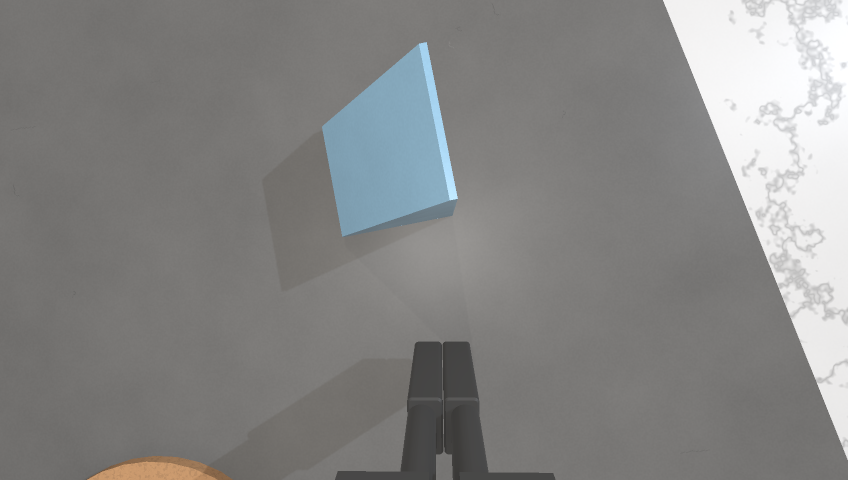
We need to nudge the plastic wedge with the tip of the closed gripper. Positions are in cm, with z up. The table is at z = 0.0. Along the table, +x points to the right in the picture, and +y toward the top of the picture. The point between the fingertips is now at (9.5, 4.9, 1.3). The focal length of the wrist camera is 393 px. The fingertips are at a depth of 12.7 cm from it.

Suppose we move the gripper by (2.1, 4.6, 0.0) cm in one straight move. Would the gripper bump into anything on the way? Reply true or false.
false

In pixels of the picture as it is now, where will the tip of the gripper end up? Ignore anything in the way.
(508, 222)
